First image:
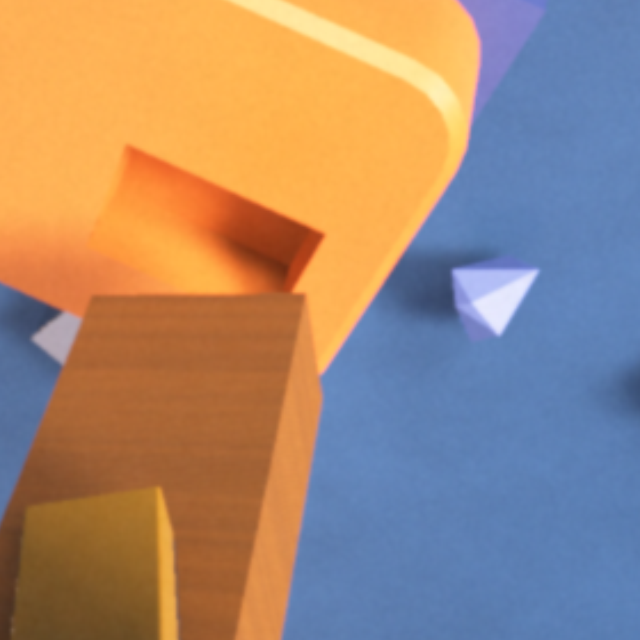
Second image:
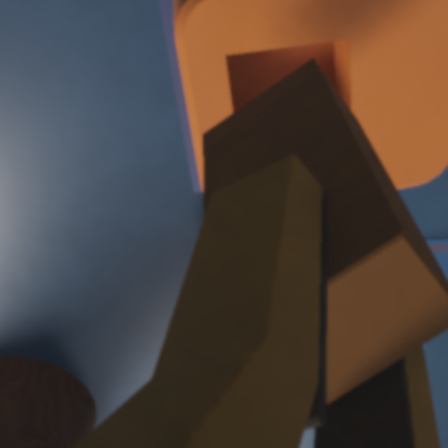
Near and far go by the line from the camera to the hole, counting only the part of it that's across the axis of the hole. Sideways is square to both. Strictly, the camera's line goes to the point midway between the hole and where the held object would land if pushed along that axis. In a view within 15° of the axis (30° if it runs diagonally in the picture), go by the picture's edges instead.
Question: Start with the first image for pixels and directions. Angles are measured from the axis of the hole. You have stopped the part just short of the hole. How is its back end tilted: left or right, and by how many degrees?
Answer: Right, 3°

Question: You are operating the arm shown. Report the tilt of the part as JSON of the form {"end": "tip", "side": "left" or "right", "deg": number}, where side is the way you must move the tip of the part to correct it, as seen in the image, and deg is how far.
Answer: {"end": "tip", "side": "right", "deg": 3}

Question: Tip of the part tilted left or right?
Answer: Left

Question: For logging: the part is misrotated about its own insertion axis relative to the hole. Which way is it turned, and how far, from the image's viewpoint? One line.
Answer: counterclockwise 30 degrees

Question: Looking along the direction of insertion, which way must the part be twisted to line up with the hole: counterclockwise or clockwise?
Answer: clockwise

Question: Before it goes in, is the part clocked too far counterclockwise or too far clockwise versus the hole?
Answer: counterclockwise

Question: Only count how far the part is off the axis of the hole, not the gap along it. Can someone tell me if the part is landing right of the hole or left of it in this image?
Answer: It's landing right of it.

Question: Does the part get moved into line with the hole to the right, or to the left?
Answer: left

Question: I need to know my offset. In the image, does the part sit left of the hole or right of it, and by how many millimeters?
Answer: Right of it, 6.1 mm
